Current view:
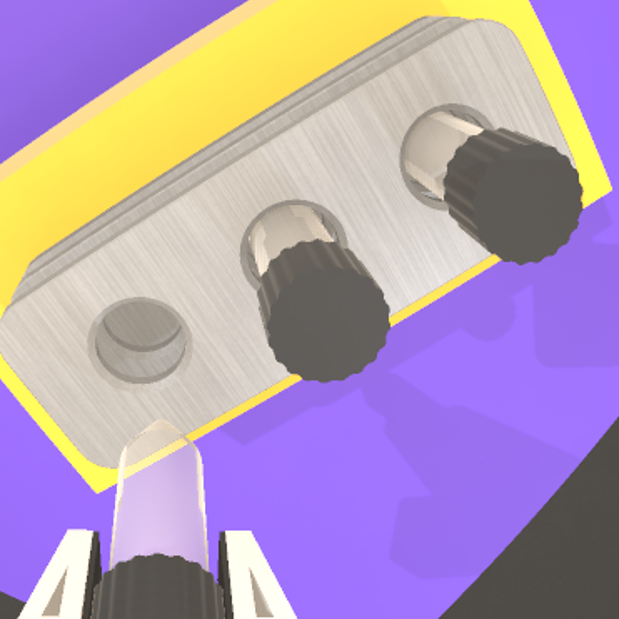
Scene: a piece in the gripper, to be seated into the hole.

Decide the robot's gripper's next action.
Shift the piece 5 mm to the left and 15 mm toward the viewer. Then push it straight in.
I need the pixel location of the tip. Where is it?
(161, 427)
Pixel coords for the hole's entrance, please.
(139, 346)
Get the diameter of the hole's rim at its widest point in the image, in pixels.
92
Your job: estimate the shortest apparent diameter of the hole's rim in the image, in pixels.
83
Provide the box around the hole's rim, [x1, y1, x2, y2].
[94, 304, 185, 387]
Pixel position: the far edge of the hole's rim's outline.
(138, 387)
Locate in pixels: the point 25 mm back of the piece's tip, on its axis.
(160, 499)
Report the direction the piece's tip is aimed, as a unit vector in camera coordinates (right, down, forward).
[-0.02, -0.38, 0.93]
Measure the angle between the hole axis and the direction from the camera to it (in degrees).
25
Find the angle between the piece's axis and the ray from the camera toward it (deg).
30
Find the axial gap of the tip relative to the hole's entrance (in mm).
7
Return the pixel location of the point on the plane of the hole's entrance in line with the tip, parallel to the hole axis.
(162, 411)
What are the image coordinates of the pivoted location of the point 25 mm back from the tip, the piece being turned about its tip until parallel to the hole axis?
(160, 499)
